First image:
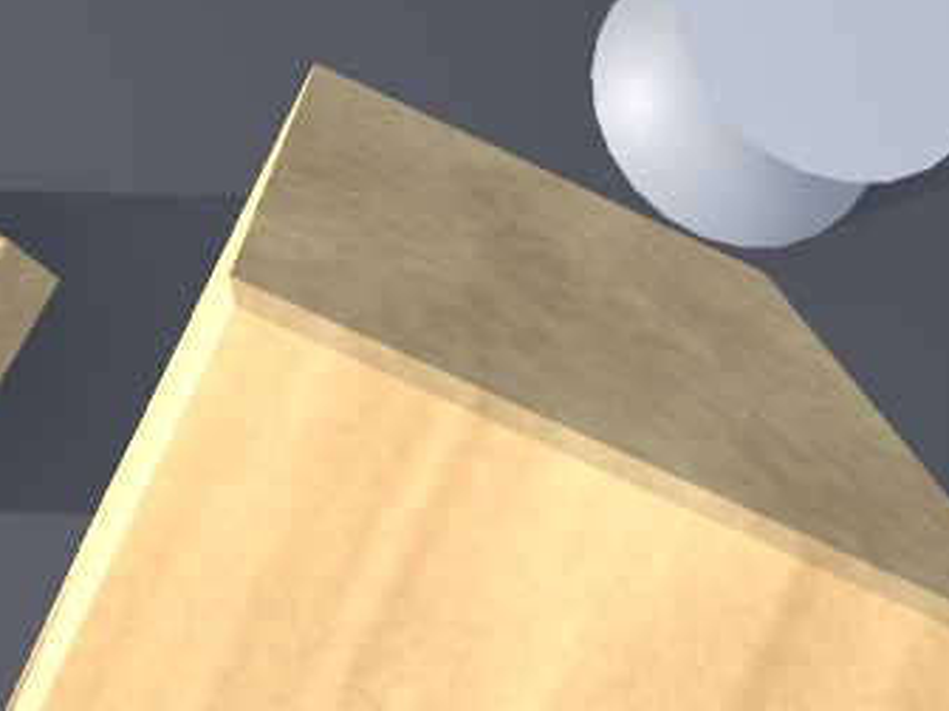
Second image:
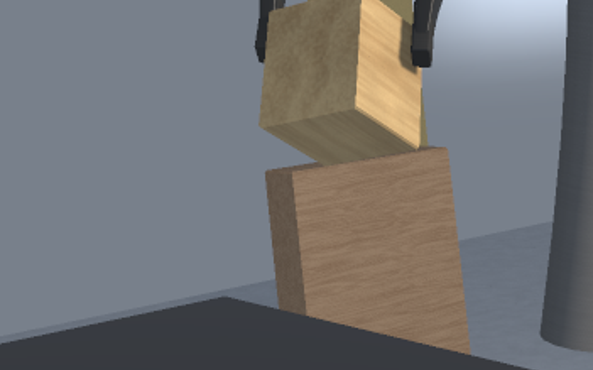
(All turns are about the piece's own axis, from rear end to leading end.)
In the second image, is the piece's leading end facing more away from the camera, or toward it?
toward
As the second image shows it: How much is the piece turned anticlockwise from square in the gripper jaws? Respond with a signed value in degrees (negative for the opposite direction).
27.0
